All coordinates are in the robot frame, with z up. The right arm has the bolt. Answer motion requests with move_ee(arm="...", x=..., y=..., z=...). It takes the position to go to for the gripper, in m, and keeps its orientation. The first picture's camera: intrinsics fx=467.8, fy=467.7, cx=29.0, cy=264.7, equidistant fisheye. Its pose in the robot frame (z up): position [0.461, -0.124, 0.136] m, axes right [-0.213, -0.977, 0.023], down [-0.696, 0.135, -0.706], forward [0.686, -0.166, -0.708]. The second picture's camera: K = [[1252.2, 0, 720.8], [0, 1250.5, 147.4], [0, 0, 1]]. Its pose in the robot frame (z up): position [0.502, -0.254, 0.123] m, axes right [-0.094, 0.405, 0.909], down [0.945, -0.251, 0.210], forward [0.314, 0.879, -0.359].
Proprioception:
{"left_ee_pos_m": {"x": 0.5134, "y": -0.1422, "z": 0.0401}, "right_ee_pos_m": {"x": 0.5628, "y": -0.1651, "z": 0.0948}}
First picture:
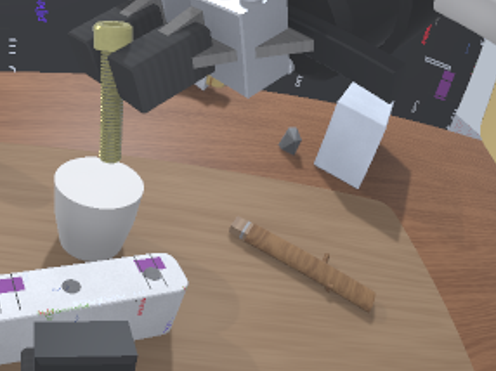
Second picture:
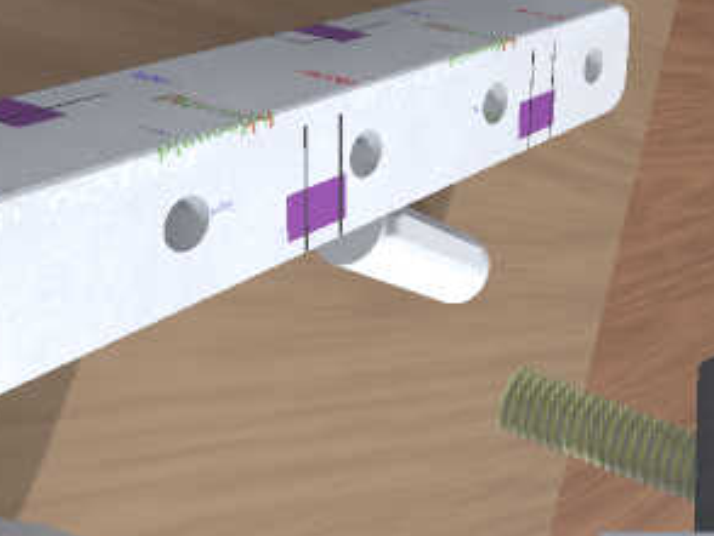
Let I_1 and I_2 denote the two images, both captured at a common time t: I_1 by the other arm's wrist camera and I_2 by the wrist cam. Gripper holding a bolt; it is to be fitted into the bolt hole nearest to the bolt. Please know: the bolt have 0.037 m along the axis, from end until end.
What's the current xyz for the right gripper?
{"x": 0.5628, "y": -0.1651, "z": 0.0948}
